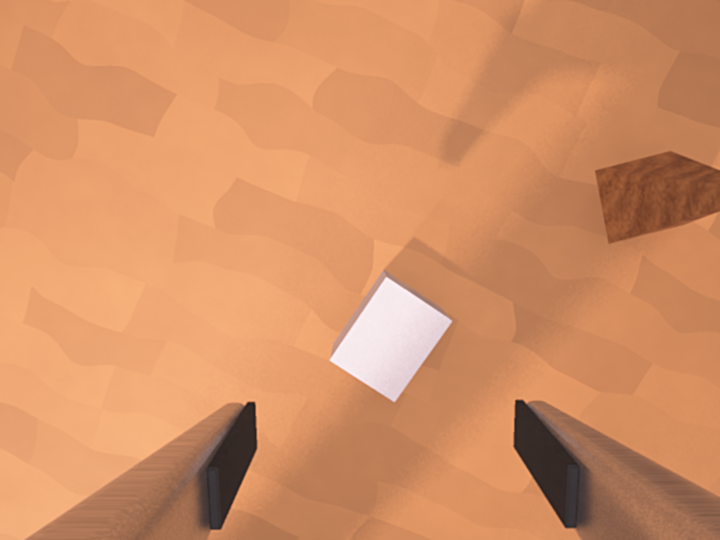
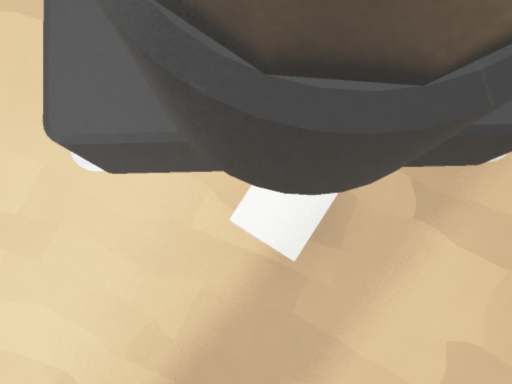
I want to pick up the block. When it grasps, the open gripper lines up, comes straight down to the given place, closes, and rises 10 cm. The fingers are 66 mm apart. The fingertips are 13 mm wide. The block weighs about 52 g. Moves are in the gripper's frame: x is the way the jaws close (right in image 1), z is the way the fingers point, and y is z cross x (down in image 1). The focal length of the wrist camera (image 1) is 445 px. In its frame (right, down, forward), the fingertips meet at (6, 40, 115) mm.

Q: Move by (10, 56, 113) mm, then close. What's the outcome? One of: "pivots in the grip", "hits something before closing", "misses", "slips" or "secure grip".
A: misses

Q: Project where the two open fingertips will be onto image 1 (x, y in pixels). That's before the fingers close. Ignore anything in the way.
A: (331, 423) and (456, 422)

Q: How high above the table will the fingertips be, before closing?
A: 21 mm
